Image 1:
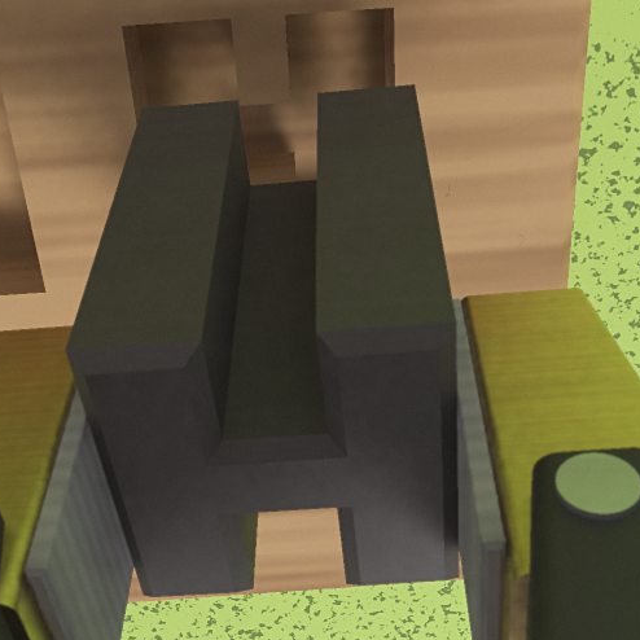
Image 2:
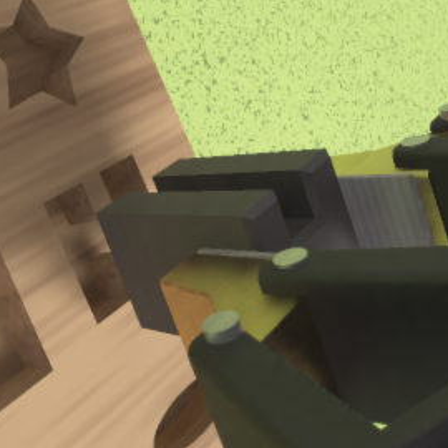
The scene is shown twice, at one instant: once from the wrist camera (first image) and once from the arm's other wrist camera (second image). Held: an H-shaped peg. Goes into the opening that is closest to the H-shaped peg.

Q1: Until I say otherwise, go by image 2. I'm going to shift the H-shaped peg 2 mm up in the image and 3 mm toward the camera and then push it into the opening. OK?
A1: No. Swing the H-shaped peg's back end 8° up in the image, pivoting on its tip. Roll it 2° clockwise, as seen from its back end. Then make that move, and slide it straight in.
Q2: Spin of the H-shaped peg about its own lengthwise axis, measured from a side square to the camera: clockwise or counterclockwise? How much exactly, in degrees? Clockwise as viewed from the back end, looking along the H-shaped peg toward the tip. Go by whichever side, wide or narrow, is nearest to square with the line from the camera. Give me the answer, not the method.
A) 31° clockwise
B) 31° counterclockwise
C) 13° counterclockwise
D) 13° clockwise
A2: B
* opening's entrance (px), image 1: (268, 147)
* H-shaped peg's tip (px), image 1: (292, 208)
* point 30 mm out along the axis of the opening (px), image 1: (268, 276)
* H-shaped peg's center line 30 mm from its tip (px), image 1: (283, 410)
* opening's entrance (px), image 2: (115, 234)
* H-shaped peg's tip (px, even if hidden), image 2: (156, 239)
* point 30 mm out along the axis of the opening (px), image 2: (218, 218)
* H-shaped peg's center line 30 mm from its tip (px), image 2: (275, 247)
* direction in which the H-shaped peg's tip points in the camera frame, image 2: [-0.61, 0.10, 0.79]
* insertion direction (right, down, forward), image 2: [-0.60, 0.23, 0.77]
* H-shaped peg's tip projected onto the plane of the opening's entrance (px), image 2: (128, 243)
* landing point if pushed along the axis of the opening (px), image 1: (290, 174)
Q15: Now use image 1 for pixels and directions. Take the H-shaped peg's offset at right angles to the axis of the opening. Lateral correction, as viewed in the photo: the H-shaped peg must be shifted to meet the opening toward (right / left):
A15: Left
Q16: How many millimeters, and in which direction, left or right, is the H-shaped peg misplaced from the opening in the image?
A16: 2 mm, right
